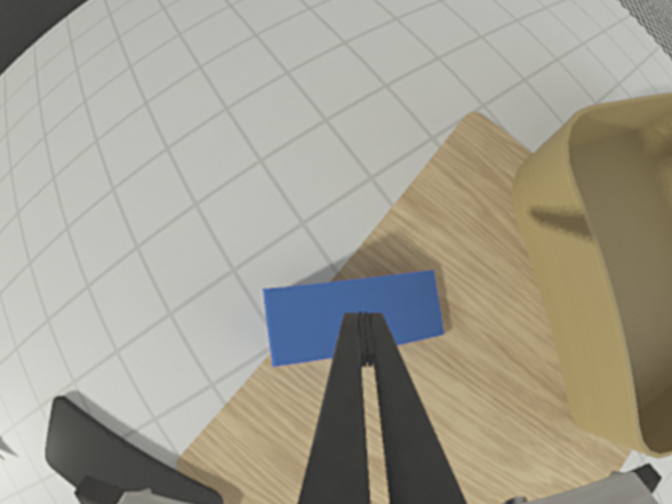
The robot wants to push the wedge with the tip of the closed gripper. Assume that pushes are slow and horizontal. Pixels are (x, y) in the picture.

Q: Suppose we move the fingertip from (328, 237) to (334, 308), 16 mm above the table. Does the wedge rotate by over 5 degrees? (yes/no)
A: no
